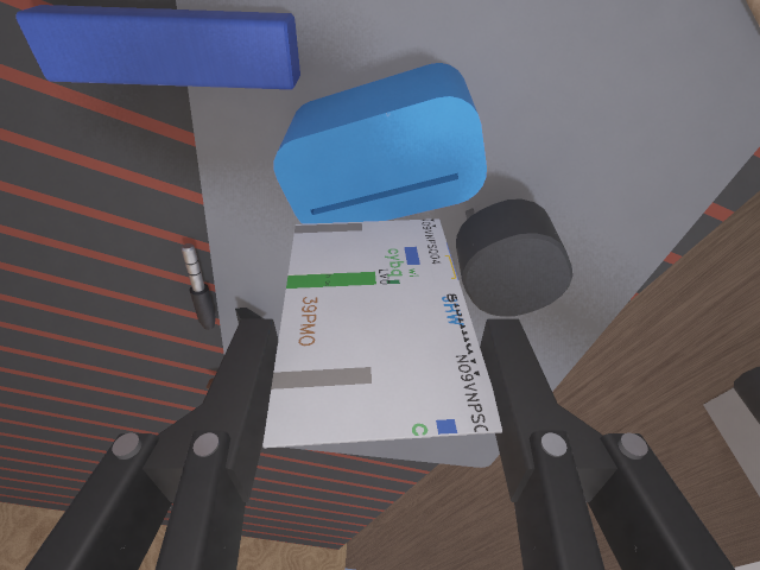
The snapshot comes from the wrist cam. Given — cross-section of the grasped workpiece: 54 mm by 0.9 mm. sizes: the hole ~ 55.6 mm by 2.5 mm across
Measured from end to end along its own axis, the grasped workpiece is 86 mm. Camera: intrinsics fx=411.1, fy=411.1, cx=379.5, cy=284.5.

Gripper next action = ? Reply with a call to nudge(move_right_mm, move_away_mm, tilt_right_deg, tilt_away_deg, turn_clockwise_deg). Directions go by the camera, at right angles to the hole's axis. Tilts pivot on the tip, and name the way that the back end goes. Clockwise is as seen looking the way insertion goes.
nudge(4.4, -10.4, -5, 1, -17)

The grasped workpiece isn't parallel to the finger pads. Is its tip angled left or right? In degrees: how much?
Left, 4°
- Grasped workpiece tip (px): (368, 222)
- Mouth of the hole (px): (381, 195)
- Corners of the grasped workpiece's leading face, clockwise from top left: (299, 223), (435, 218), (435, 220), (299, 225)
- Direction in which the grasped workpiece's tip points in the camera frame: [-0.07, -0.67, 0.74]
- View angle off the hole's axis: 31°
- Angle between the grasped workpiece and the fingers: 4°
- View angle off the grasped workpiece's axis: 34°
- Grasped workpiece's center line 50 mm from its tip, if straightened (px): (359, 321)
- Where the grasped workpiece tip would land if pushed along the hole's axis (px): (368, 218)
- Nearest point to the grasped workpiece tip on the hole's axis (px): (381, 198)
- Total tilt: 5°
